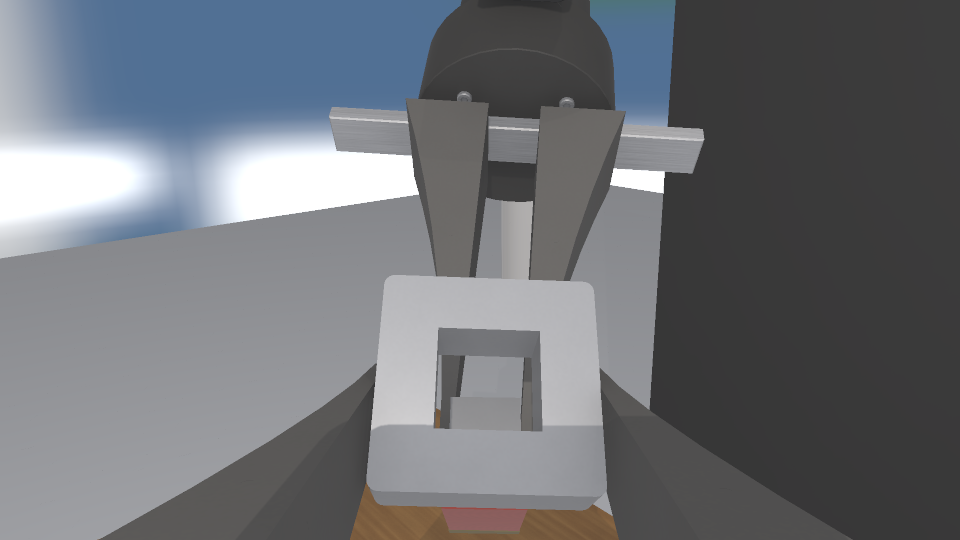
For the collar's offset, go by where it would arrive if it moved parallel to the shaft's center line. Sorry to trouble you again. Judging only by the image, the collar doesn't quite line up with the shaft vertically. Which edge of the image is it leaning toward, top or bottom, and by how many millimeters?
Top, 1.8 mm

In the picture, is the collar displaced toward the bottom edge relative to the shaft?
No

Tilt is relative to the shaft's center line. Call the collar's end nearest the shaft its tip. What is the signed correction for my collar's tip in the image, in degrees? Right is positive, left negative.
3°

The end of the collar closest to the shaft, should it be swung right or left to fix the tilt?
It should be swung right.
